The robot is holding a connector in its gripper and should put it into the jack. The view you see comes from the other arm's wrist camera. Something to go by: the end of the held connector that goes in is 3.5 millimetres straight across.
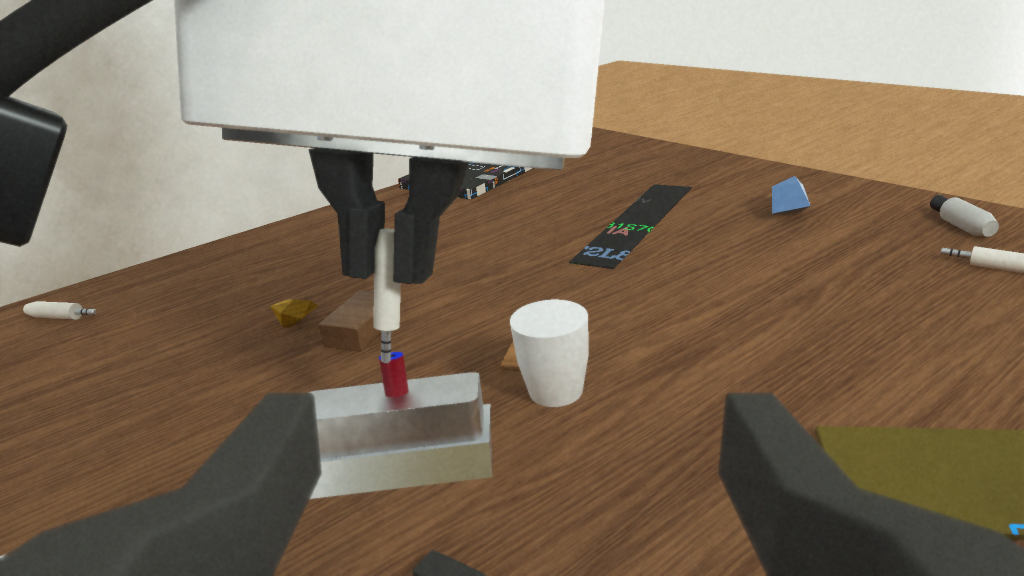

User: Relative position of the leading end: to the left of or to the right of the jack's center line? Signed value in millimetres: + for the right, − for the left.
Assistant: -2.3
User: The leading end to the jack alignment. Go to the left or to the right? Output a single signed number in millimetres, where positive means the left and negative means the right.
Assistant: -2.3
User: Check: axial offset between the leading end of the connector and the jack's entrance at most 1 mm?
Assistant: Yes
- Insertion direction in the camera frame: [0.11, 0.97, 0.22]
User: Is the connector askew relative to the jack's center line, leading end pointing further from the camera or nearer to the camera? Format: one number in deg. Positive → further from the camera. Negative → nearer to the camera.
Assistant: 6
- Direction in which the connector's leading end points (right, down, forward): [-0.07, 0.96, 0.28]
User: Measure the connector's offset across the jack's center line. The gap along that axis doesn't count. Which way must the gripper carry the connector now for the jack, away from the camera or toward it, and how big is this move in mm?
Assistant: Away from the camera, 7.5 mm.
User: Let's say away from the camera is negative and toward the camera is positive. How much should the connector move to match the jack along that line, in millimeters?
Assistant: -7.5 mm
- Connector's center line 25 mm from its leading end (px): [387, 297]
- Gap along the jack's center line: 0.4 mm
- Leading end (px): [385, 361]
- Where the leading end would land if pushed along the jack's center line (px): [385, 362]
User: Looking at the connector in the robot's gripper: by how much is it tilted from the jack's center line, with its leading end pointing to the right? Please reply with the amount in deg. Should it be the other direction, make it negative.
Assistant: -10
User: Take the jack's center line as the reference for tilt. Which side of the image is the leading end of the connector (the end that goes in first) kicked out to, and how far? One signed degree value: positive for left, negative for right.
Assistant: 10°
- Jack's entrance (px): [391, 356]
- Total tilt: 11 deg
